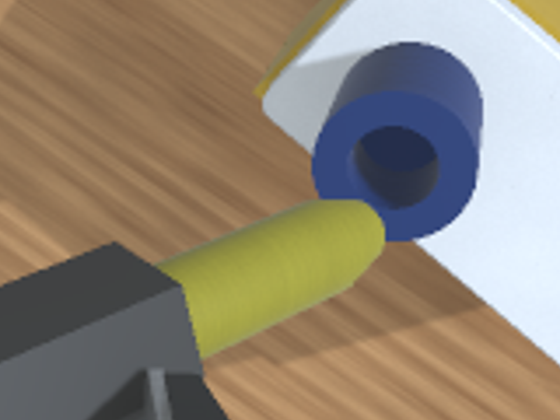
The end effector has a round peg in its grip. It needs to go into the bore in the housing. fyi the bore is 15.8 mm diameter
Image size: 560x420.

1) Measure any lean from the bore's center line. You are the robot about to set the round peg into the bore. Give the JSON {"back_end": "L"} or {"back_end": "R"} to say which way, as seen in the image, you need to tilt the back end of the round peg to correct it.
{"back_end": "R"}
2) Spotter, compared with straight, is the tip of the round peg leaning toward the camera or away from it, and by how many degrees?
Toward the camera, 6°
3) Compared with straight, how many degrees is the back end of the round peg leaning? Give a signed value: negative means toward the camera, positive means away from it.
+6°
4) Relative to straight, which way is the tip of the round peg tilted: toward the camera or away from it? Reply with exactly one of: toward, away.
toward
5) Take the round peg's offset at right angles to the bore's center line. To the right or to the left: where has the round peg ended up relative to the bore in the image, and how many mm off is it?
To the left, 2.8 mm
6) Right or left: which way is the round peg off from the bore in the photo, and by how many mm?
Left, 2.8 mm
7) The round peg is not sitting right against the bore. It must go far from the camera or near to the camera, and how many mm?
Near to the camera, by 2.5 mm.
